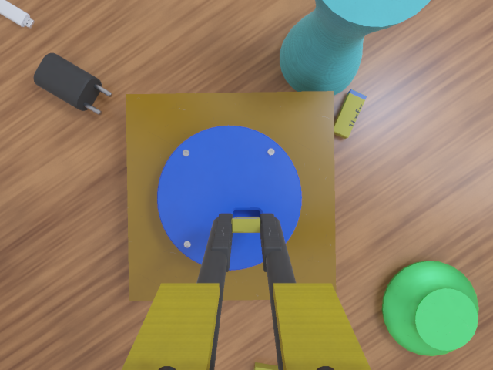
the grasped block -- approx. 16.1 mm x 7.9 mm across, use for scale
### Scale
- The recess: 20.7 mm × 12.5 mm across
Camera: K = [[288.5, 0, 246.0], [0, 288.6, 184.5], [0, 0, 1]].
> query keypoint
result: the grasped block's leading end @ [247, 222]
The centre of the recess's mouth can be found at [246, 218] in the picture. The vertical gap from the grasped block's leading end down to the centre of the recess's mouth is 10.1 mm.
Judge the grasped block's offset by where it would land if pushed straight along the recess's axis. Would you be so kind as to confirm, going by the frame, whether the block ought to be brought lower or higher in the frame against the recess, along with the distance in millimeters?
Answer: Higher, 2 mm

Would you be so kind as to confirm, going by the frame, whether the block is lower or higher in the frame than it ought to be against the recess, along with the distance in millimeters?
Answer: Lower, 2 mm

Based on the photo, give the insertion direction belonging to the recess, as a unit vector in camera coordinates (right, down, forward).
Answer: [0.00, -0.01, 1.00]

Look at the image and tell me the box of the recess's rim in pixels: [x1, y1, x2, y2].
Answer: [232, 209, 260, 227]

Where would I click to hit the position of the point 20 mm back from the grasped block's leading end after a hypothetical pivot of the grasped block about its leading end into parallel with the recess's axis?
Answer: [247, 226]

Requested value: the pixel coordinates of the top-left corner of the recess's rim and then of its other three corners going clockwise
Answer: [232, 210], [260, 209], [260, 226], [232, 227]

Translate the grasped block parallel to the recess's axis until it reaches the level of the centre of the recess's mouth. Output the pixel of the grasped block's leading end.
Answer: [247, 220]

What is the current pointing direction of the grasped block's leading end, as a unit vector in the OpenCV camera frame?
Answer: [0.02, 0.09, 1.00]

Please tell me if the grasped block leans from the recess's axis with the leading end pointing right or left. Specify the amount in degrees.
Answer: 1 degree right

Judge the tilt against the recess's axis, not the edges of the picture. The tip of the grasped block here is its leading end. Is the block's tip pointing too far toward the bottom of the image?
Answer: Yes
